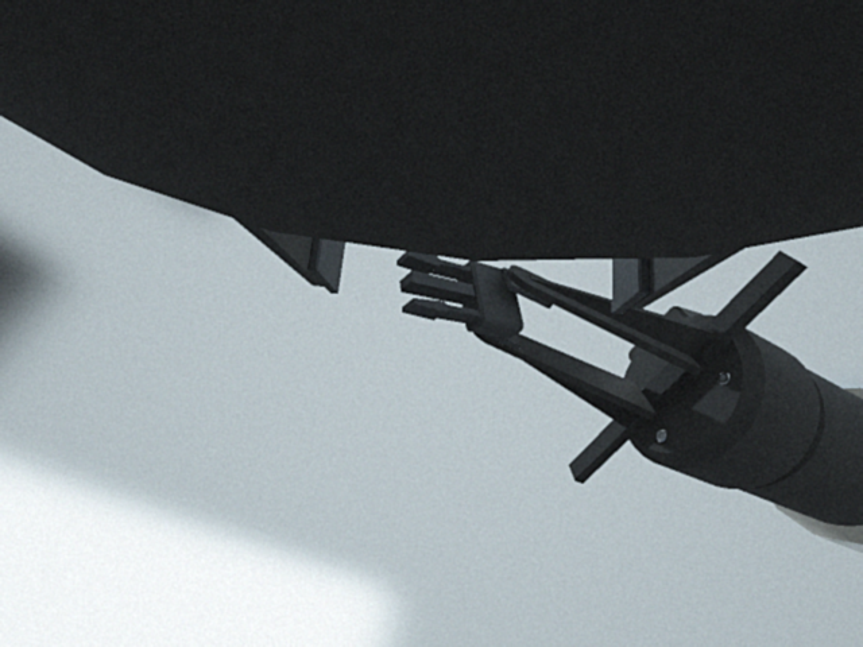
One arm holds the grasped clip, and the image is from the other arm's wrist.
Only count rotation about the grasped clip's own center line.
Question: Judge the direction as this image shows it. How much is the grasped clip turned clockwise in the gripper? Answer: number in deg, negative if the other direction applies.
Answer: +27

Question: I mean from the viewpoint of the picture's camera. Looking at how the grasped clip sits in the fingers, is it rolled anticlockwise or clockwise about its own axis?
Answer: clockwise

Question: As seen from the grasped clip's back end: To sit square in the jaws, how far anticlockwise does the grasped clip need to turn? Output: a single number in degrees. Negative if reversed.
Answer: -27

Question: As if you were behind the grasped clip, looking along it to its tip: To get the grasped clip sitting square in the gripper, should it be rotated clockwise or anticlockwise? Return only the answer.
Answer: clockwise
